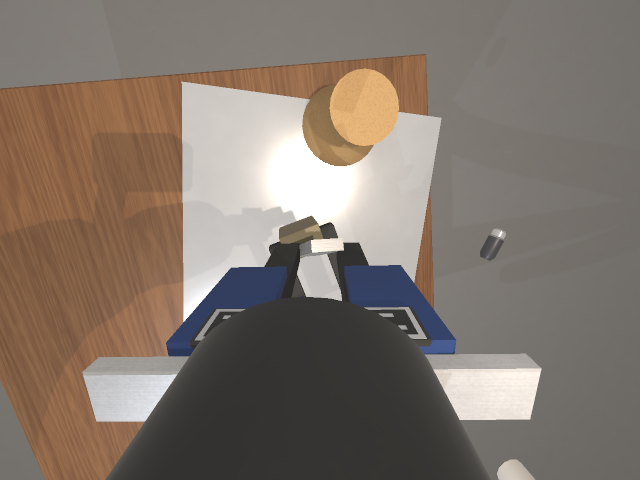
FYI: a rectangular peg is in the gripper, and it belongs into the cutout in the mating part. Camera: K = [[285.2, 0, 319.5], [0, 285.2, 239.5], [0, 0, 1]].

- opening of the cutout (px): (303, 243)
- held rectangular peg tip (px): (306, 251)
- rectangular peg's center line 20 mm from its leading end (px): (313, 249)
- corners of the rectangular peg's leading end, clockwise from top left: (293, 247), (317, 246), (318, 255), (293, 257)
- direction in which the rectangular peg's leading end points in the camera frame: [-0.28, 0.11, 0.95]
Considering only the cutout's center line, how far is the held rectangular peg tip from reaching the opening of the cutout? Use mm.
Hard to tell when looking along the axis: roughly 21 to 44 mm. A side view would settle it.
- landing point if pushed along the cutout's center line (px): (303, 243)
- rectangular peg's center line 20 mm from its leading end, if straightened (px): (308, 260)
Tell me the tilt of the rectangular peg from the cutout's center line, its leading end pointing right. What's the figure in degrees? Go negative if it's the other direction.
-9.0
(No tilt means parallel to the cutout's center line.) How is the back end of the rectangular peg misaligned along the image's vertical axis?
Tilted up
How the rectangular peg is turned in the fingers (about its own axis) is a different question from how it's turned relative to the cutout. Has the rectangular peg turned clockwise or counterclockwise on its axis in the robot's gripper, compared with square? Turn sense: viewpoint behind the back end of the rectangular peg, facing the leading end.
counterclockwise
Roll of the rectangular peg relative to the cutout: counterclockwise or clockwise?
clockwise
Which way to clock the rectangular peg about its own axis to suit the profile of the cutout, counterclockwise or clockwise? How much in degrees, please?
18.7° counterclockwise
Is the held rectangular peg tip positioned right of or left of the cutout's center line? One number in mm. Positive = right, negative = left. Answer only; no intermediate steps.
0
